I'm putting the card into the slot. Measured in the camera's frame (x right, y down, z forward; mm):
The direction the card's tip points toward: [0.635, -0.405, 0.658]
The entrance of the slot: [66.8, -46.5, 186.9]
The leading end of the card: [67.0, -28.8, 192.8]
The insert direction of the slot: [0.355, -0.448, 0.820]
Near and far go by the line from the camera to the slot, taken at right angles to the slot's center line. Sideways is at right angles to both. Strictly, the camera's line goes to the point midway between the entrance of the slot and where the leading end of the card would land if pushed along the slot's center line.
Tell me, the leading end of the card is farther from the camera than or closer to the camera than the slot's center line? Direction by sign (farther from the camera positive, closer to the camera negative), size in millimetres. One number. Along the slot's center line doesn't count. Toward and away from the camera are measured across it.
18.3

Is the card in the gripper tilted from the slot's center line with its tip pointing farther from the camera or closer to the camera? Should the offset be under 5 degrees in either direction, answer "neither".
neither

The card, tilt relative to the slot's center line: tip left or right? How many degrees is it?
18.5 degrees right
